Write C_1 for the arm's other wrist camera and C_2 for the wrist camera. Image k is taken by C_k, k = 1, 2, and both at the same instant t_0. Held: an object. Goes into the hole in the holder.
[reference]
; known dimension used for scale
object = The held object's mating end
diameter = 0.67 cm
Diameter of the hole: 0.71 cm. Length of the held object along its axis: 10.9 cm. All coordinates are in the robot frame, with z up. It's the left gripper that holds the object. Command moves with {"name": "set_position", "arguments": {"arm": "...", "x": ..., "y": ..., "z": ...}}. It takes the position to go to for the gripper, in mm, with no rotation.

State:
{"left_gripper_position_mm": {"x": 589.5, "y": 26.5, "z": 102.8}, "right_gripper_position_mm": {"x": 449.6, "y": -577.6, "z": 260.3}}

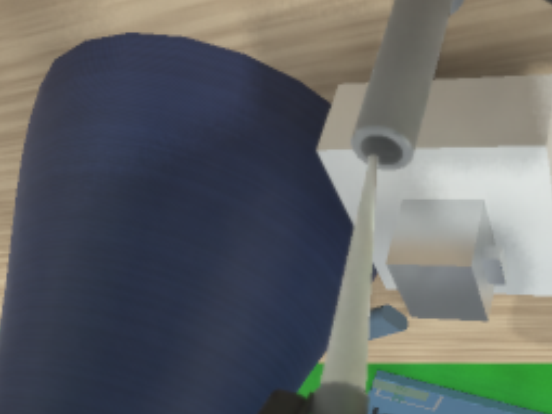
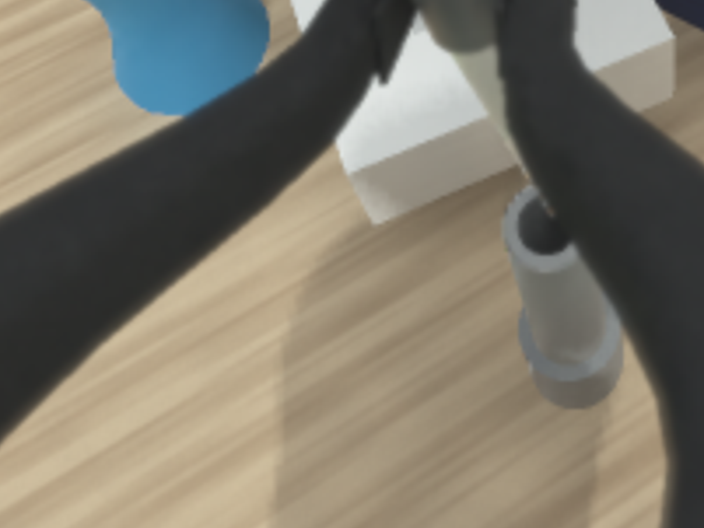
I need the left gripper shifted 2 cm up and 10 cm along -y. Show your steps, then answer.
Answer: Now at {"x": 589.5, "y": 26.5, "z": 102.8}
Move by {"x": 0.0, "y": -100.0, "z": 20.0}
x: 589.5 + 0.0 = 589.5
y: 26.5 - 100.0 = -73.5
z: 102.8 + 20.0 = 122.8
=> {"name": "set_position", "arguments": {"arm": "left", "x": 589.5, "y": -73.5, "z": 122.8}}
